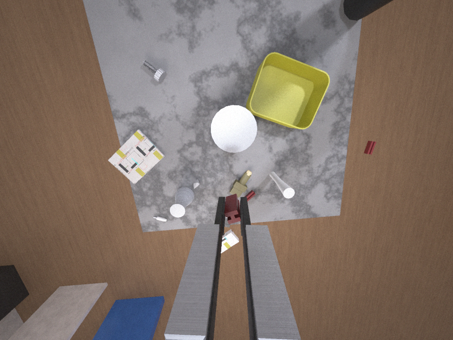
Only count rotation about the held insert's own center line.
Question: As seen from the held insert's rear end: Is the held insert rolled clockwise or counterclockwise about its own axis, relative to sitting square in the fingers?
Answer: Counterclockwise

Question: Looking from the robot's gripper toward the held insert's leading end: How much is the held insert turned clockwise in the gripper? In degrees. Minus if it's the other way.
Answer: -20

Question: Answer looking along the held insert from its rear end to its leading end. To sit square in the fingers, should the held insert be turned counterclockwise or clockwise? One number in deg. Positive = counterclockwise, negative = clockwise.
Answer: -20

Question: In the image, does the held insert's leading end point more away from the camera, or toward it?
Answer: Away
